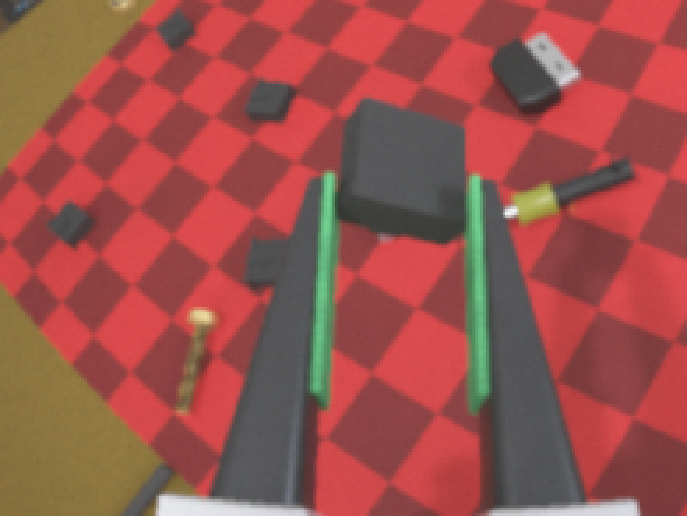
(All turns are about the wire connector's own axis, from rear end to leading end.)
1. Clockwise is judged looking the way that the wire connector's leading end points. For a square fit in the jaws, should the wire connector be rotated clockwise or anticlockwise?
anticlockwise
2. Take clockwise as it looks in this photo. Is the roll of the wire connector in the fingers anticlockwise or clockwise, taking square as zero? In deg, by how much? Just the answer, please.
clockwise, 25°
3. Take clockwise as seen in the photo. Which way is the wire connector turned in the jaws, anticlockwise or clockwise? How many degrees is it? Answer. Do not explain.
clockwise, 25°
